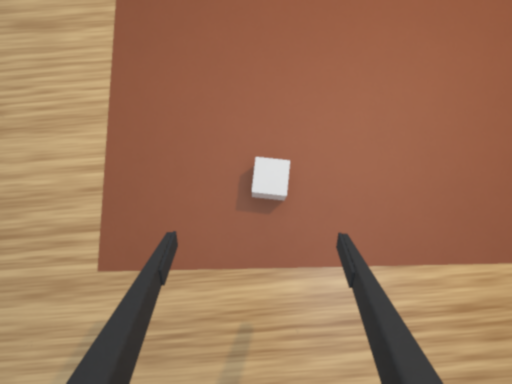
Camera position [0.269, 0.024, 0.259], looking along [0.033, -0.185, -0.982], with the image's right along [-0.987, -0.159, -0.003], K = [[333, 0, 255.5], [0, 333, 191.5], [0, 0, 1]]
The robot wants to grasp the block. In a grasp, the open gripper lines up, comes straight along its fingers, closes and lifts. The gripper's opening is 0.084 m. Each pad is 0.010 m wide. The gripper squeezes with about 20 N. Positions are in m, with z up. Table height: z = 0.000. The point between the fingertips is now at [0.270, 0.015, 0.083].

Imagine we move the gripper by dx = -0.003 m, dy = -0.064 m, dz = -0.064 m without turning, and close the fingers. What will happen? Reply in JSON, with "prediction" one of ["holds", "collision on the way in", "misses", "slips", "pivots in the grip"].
{"prediction": "holds"}

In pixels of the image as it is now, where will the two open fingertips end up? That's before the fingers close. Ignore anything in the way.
[218, 158] and [330, 159]

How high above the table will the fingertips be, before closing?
0.018 m
